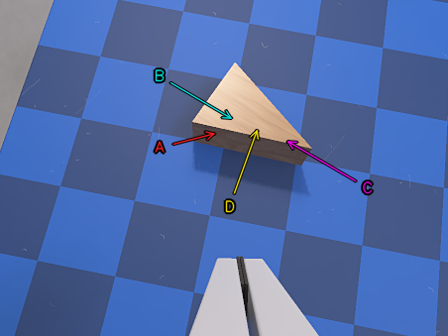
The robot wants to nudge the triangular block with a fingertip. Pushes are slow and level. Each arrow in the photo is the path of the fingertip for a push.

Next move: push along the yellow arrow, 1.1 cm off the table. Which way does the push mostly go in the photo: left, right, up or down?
up

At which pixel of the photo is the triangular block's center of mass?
(243, 120)

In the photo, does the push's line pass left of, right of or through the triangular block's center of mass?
Right of it

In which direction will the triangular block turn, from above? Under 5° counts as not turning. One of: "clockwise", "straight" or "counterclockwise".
counterclockwise
